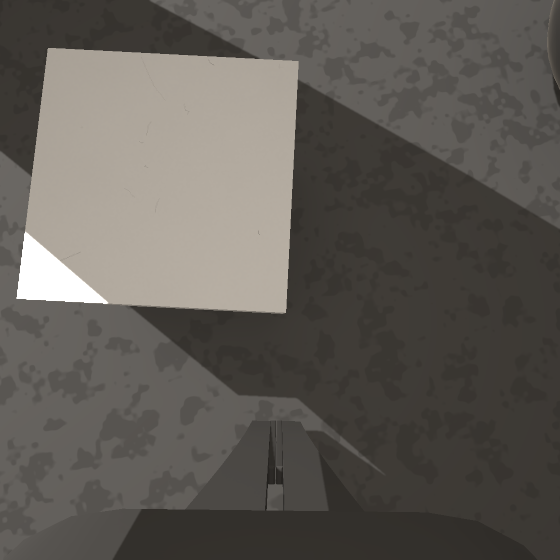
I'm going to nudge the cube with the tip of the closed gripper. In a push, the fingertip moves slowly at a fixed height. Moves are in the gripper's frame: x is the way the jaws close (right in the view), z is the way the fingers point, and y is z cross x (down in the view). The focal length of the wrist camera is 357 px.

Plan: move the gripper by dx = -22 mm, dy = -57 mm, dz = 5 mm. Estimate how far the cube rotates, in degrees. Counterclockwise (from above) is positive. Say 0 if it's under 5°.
0
